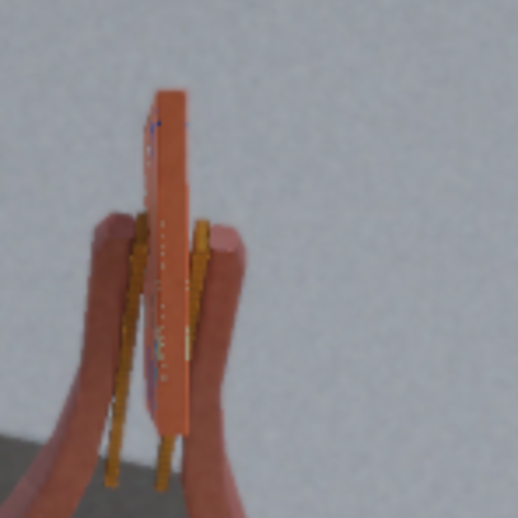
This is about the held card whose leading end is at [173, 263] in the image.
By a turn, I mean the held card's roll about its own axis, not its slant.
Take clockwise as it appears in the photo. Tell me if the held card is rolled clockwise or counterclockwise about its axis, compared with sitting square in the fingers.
Counterclockwise
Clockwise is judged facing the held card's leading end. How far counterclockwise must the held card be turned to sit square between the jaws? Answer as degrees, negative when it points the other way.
-6
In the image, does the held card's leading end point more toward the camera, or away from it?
Toward
